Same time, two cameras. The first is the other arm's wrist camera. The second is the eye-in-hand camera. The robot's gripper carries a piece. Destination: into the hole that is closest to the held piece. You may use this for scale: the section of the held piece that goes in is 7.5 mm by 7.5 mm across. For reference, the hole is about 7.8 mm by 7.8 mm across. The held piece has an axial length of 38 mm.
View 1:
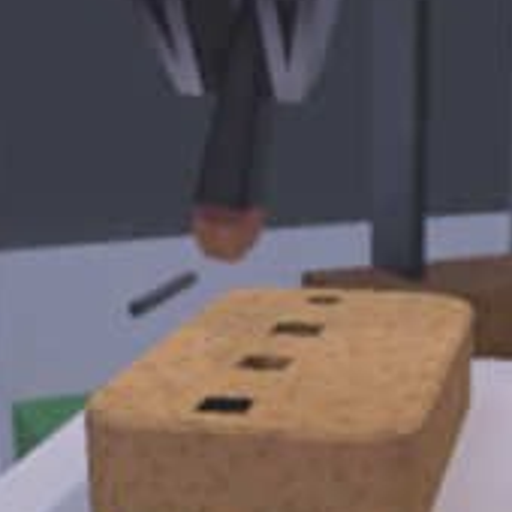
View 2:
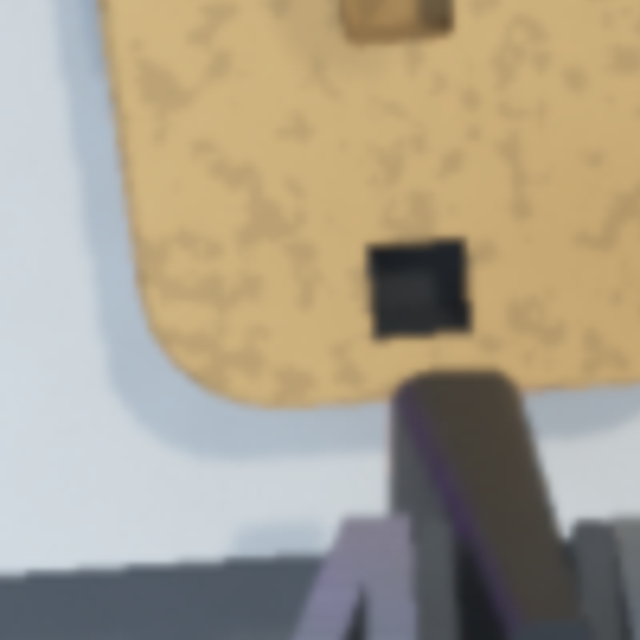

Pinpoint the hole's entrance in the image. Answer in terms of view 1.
[225, 405]
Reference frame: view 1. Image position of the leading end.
[224, 258]
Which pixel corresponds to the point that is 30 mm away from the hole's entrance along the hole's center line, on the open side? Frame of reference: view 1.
[221, 205]
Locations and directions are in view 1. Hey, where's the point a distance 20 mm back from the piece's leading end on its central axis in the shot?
[243, 119]
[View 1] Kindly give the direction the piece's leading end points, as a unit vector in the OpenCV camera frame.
[-0.16, 0.96, 0.22]
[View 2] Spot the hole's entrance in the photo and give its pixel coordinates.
[419, 289]
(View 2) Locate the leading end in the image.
[435, 425]
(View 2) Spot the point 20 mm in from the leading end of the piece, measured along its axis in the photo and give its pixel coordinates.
[486, 540]
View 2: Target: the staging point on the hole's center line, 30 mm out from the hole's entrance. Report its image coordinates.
[417, 431]
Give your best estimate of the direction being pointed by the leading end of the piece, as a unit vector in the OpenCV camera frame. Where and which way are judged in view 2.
[-0.09, -0.36, 0.93]
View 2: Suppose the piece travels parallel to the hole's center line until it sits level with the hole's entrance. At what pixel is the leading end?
[434, 318]
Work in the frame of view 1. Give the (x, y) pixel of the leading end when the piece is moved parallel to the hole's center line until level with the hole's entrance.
[227, 410]
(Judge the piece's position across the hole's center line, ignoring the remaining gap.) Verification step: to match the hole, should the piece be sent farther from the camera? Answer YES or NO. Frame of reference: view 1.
YES
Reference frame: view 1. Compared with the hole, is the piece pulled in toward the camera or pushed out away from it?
Pulled in
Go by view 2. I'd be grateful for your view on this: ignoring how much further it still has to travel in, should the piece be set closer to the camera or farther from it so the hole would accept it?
closer
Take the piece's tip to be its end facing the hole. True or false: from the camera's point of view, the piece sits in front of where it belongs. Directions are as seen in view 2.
False
